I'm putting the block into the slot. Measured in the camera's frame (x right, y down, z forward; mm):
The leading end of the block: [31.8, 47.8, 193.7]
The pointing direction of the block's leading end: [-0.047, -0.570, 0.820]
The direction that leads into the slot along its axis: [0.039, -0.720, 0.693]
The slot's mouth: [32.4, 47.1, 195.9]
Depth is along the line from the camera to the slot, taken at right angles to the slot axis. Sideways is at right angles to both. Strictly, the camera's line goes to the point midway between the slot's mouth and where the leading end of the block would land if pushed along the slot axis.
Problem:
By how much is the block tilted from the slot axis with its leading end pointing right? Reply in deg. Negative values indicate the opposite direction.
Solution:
-7
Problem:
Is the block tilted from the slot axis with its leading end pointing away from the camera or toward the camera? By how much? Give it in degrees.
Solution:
away, 10 degrees
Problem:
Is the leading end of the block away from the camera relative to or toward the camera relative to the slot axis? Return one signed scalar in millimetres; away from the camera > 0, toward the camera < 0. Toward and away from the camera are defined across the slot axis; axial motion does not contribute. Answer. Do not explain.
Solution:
-1.2
